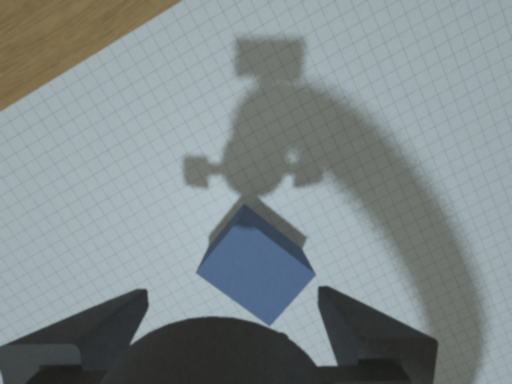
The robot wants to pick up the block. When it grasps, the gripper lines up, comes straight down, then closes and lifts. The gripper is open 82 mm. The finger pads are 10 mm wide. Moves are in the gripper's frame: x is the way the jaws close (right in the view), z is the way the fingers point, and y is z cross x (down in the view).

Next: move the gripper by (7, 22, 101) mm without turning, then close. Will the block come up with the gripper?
No.

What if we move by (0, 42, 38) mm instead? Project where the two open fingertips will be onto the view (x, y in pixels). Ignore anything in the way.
(178, 320) and (299, 318)
